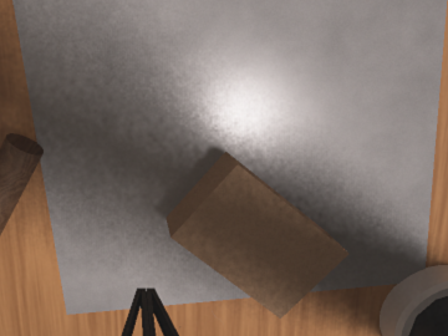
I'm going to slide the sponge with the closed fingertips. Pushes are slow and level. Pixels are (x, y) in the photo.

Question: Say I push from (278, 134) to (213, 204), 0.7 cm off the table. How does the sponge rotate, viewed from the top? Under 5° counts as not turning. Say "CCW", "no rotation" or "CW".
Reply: CCW
